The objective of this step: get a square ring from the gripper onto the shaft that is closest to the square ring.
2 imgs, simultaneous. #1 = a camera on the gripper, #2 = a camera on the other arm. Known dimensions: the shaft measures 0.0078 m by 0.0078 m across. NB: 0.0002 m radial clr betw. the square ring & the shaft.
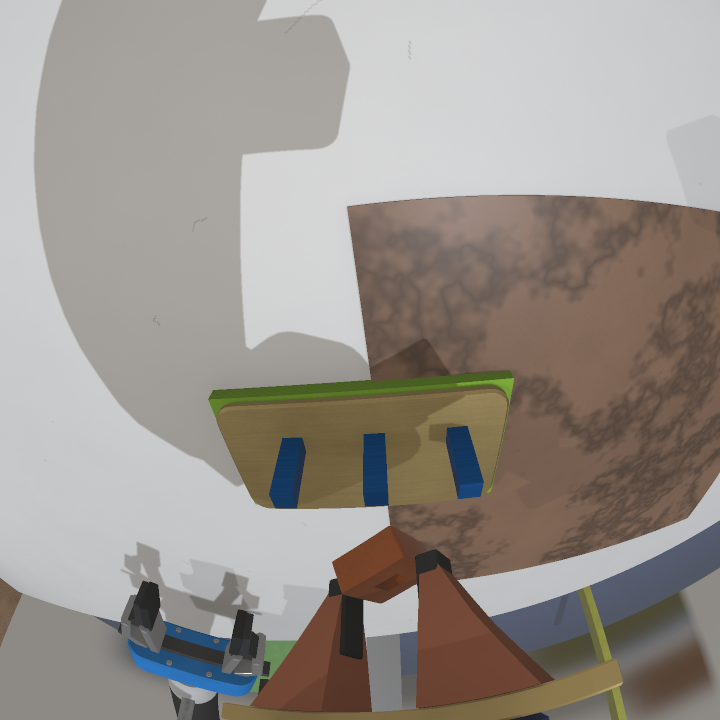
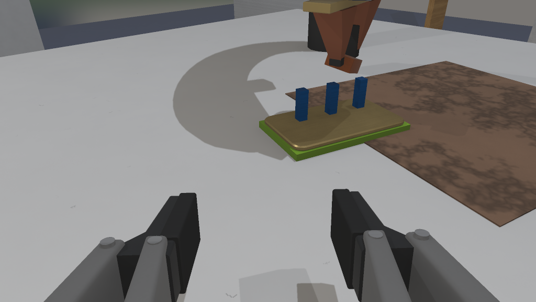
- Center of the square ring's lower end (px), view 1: [379, 553]
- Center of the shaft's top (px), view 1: [376, 499]
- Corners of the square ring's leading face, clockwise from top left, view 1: [330, 562], [390, 524], [423, 543], [370, 576]
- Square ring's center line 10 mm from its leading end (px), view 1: [390, 579]
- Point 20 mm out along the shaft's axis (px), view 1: [377, 553]
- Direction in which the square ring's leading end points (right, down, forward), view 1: [-0.30, -0.49, 0.82]
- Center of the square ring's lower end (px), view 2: [341, 69]
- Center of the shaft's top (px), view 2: [333, 83]
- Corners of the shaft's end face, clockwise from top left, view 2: [326, 83], [334, 81], [339, 84], [331, 85]
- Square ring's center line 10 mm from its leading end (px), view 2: [345, 57]
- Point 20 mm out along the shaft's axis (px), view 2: [334, 60]
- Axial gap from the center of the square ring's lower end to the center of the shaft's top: 15 mm
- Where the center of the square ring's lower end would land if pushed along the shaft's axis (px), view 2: [339, 86]
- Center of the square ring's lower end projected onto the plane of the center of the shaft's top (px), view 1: [378, 514]
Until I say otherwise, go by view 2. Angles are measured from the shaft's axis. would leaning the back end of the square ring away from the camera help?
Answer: no
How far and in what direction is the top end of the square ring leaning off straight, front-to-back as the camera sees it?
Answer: 11° away from the camera
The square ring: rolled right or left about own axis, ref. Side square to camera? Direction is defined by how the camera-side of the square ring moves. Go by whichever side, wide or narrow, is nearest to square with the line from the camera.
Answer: Left
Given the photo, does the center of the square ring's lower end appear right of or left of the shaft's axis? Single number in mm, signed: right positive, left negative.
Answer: +6
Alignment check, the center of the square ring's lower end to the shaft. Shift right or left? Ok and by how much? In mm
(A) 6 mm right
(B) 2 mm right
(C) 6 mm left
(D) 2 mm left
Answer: C
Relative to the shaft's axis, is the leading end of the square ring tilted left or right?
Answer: Left
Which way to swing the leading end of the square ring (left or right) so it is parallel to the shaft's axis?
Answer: Right
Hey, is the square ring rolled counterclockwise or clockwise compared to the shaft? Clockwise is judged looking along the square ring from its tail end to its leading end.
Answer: Counterclockwise
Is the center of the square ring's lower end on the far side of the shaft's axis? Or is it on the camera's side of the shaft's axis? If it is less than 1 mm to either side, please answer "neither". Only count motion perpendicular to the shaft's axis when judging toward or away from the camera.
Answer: Camera's side
